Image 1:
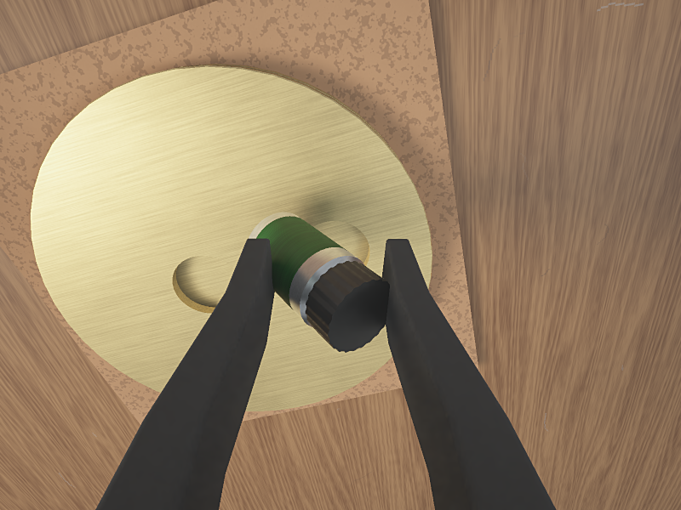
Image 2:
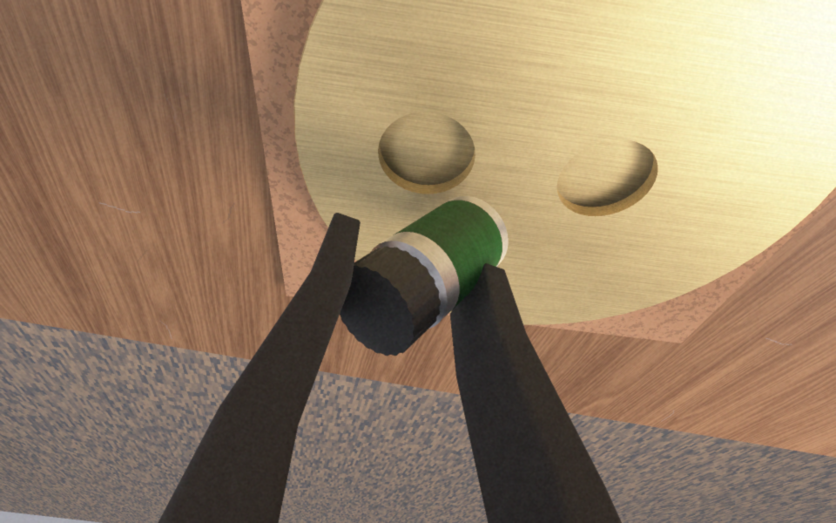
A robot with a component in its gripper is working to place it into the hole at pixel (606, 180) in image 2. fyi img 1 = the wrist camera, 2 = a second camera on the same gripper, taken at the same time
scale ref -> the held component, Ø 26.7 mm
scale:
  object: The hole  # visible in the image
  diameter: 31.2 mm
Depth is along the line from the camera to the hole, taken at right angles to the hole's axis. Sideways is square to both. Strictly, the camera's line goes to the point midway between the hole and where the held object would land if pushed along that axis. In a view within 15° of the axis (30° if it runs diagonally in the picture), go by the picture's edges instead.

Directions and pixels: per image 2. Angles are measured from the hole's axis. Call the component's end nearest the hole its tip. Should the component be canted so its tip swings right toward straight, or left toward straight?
Left

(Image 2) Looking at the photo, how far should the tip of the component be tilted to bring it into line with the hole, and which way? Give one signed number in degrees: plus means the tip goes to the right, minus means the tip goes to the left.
-23°

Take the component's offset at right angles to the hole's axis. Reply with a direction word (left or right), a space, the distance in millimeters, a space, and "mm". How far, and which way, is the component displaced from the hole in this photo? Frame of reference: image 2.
left 44.5 mm

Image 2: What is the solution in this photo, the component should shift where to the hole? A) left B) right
B

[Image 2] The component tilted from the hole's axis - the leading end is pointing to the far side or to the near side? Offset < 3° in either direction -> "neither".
far side

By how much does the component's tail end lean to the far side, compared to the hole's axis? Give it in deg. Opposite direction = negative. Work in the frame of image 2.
-26

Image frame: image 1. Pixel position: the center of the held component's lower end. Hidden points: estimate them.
(275, 242)

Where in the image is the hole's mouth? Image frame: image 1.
(207, 285)

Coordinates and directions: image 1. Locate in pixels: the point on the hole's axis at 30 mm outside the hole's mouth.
(187, 328)

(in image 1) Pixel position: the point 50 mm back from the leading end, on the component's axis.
(355, 309)

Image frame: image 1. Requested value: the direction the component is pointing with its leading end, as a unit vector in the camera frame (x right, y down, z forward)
[-0.58, -0.44, 0.68]

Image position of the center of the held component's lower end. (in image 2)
(473, 232)

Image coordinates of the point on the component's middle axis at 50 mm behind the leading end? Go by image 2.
(381, 304)

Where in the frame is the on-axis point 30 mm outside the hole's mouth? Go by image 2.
(629, 246)

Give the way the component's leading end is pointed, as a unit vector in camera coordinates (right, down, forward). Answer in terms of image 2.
[0.55, -0.41, 0.72]

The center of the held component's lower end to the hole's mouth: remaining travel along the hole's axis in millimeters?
13.3 mm

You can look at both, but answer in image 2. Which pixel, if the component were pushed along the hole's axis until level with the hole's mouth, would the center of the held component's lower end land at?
(472, 206)

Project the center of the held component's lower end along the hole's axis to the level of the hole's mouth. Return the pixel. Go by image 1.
(279, 228)
